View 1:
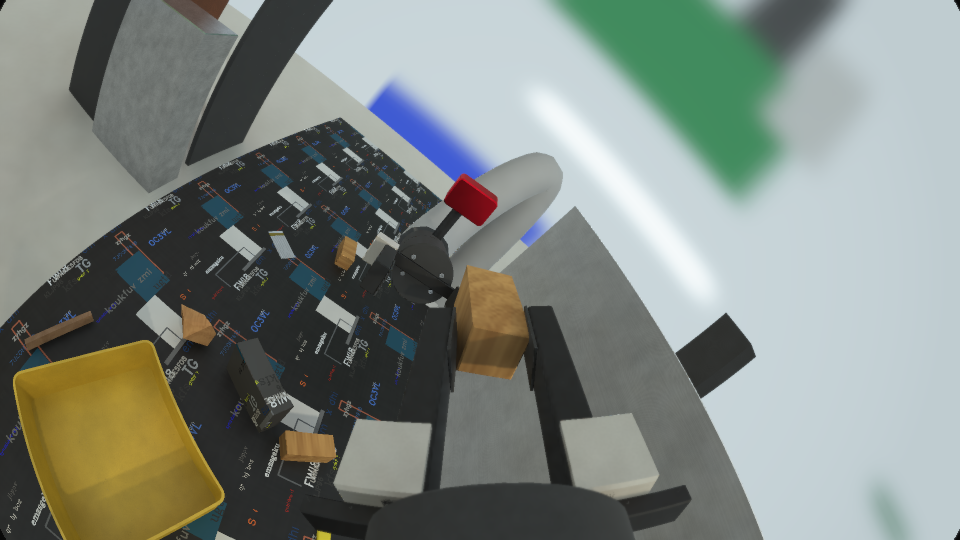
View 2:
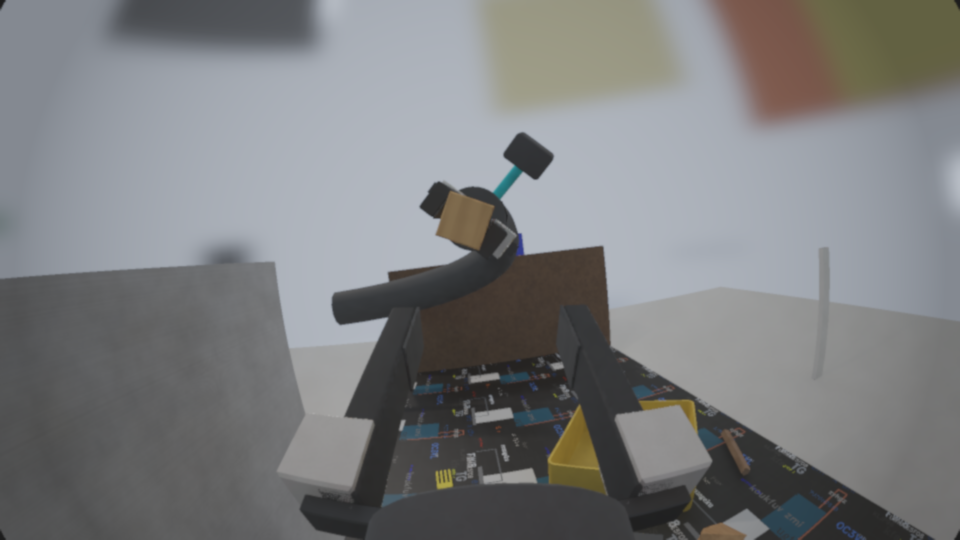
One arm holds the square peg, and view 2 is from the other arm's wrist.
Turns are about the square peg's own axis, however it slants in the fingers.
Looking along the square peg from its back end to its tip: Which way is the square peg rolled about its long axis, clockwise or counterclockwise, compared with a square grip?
clockwise
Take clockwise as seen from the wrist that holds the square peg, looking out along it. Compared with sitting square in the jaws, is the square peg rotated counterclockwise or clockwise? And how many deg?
clockwise, 18°
